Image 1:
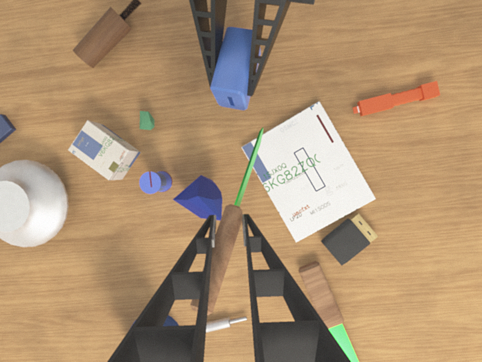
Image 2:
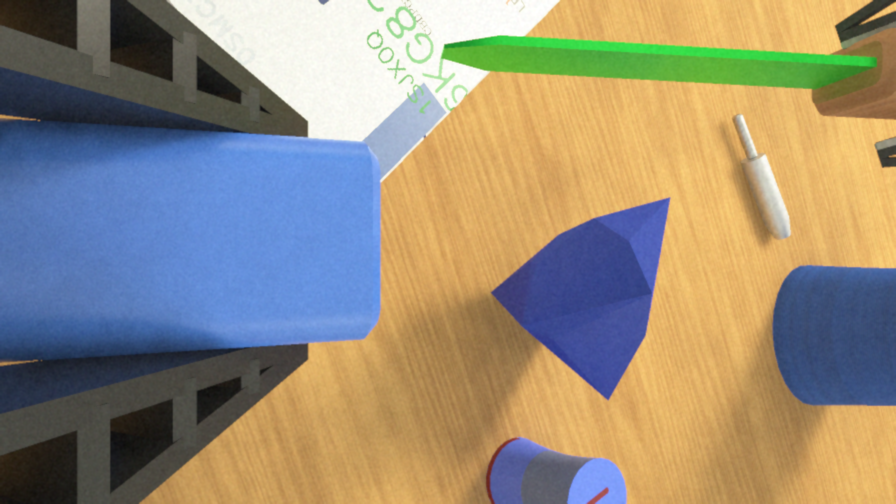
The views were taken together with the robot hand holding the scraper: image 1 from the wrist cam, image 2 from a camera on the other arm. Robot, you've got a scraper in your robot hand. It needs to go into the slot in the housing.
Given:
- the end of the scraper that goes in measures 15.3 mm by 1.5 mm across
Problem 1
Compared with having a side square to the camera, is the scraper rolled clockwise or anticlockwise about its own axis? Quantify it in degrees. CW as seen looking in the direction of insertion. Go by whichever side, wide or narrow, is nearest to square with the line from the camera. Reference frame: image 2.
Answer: 16° clockwise
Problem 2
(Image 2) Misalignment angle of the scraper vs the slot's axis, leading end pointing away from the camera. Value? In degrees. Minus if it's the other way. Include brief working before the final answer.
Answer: Leading end at [442, 51]
50 mm back along its center line: [742, 68]
If it were straight, that would be at [681, 82]
The difference has a component of 73.5 px nearer to the camera
At about 4.3 px/mm, that's 73.5 / 4.3 = 17.1 mm
Its rear end leans asin(17.1 / 50) = 20° that way, so its leading end points further from the camera
=> 20
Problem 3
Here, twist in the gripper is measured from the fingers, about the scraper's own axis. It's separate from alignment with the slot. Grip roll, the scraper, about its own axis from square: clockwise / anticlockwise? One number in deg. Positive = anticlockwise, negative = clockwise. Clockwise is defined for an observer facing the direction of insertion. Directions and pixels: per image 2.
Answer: 3
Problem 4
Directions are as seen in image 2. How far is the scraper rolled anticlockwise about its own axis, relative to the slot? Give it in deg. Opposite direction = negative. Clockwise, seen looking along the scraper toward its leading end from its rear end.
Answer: 0
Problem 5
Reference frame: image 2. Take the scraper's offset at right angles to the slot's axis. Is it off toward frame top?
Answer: Yes
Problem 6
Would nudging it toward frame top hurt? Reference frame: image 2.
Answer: Yes
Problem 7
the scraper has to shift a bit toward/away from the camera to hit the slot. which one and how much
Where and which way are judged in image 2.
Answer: toward, 5.2 mm
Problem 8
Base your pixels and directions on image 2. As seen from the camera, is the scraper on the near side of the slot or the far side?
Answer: far
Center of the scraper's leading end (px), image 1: [262, 129]
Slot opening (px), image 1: [230, 101]
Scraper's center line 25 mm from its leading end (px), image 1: [253, 156]
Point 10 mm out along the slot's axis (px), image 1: [227, 114]
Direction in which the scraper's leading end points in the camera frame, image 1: [0.30, -0.85, 0.43]
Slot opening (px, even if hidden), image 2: [342, 234]
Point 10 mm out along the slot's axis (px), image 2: [405, 234]
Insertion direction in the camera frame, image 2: [-0.91, 0.00, -0.42]
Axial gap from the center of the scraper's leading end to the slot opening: 16.6 mm
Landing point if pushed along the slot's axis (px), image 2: [340, 38]
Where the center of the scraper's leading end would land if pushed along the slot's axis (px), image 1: [267, 109]
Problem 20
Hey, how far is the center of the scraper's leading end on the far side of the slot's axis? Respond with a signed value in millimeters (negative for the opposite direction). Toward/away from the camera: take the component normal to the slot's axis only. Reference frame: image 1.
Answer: -5.0
